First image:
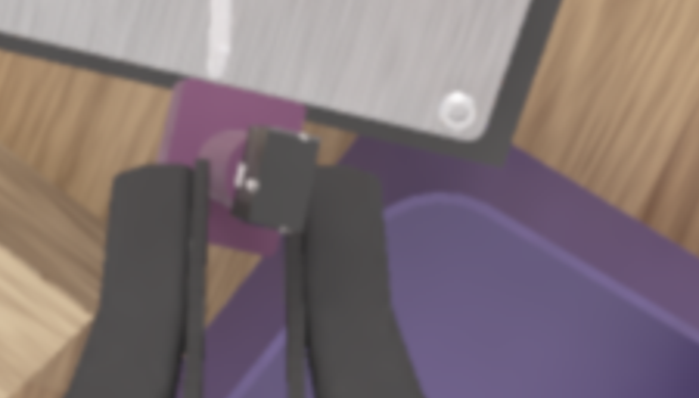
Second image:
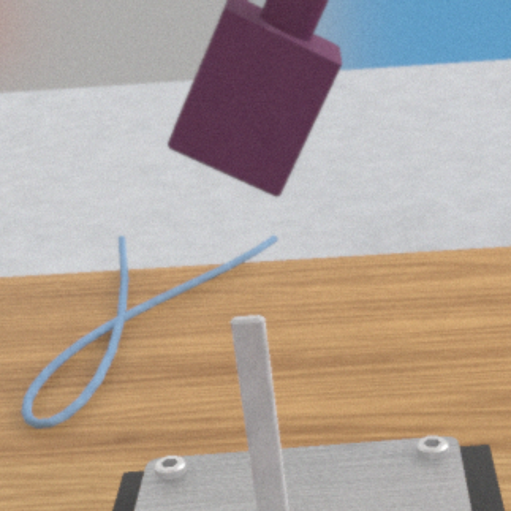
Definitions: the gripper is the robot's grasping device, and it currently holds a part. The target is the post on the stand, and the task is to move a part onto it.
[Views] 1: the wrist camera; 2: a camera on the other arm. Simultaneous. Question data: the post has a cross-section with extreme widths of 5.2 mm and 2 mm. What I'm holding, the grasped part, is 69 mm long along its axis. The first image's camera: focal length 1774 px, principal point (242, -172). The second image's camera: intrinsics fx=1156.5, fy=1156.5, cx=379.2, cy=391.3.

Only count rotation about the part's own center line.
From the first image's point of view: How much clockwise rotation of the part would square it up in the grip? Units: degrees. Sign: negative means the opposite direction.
-12
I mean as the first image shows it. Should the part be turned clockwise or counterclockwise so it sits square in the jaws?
Counterclockwise
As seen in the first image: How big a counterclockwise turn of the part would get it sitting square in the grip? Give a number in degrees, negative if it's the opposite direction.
12
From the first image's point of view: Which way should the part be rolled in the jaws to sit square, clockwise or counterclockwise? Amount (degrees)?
12° counterclockwise
